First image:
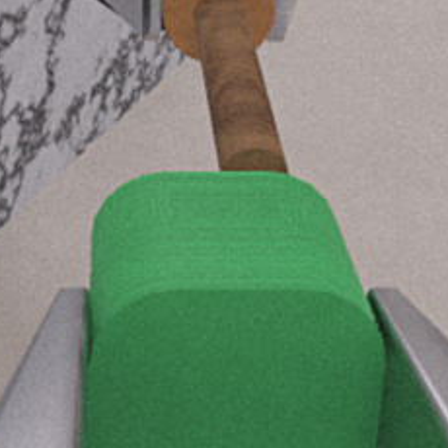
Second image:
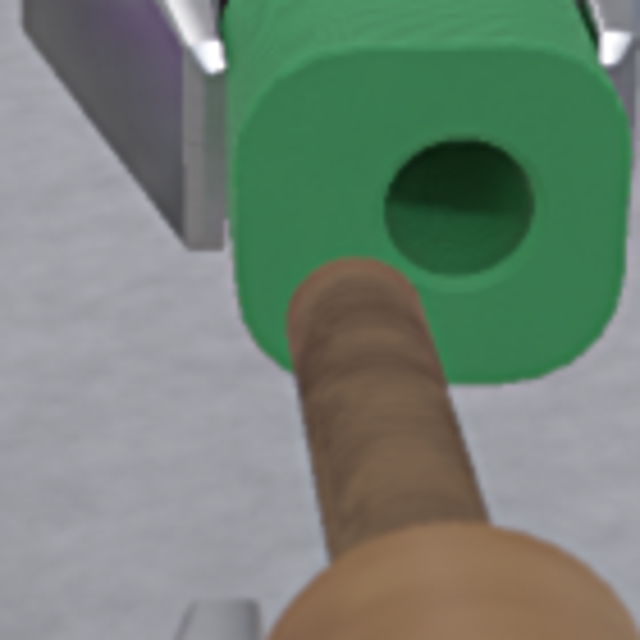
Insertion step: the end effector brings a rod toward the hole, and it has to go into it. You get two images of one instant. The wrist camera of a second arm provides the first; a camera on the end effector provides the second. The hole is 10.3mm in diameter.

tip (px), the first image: (254, 177)
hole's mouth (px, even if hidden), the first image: (194, 269)
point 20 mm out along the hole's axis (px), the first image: (182, 186)
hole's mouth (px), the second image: (460, 213)
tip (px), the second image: (354, 322)
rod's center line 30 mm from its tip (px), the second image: (406, 530)
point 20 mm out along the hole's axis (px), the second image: (500, 346)
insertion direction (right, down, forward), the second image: [-0.01, -0.40, 0.92]
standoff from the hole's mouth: 19 mm
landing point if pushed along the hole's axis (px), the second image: (329, 194)
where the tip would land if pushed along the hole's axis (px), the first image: (276, 256)
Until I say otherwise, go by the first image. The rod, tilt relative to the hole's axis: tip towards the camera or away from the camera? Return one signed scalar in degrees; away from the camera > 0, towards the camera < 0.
5.7
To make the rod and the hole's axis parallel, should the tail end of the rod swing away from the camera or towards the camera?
away
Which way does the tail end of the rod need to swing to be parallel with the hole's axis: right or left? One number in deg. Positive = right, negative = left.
-1.2
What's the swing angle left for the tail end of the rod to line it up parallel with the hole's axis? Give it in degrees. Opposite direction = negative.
1.2
